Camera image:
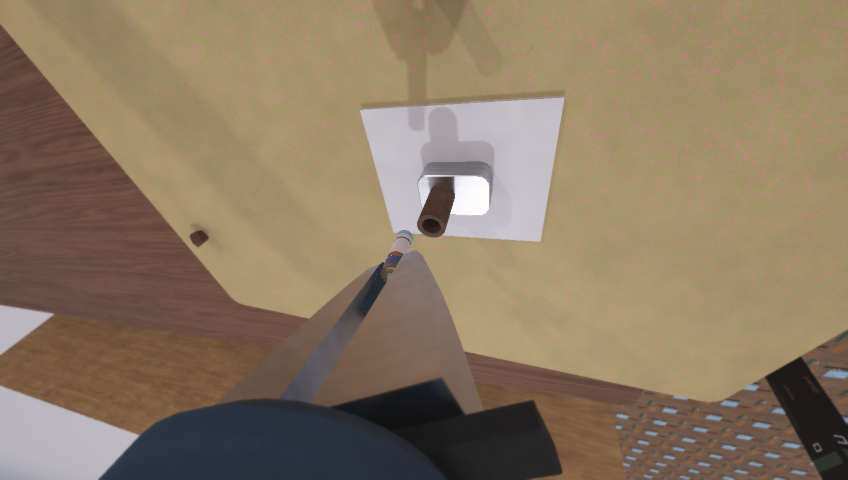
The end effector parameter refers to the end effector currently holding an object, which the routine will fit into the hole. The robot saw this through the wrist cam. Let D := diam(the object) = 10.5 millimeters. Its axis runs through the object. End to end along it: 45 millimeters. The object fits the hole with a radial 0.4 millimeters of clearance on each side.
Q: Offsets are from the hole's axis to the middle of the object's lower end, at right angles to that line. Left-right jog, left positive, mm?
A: -12.3 mm
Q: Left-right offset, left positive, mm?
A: 12.3 mm
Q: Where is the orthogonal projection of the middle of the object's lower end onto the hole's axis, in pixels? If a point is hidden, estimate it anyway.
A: [429, 232]
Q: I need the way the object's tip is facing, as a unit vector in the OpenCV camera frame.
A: [0.10, -0.42, 0.90]
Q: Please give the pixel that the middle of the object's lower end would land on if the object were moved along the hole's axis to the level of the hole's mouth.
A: [407, 232]
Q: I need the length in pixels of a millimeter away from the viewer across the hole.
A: 1.2
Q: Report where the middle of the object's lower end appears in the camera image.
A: [404, 237]
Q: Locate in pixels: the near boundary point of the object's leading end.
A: [407, 230]
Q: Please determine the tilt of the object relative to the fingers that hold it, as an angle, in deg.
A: 0
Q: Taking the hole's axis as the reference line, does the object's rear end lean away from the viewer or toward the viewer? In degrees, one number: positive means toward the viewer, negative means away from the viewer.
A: 20
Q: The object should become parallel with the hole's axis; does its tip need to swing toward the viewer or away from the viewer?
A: Toward
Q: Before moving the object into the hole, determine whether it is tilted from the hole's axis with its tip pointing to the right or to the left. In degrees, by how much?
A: 2 deg left
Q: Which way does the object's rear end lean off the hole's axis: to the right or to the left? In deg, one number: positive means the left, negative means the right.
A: -2
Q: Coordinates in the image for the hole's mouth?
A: [431, 226]
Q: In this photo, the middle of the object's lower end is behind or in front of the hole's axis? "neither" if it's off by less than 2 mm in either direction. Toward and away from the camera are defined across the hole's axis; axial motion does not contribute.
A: Behind
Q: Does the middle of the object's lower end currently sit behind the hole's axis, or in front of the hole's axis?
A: Behind
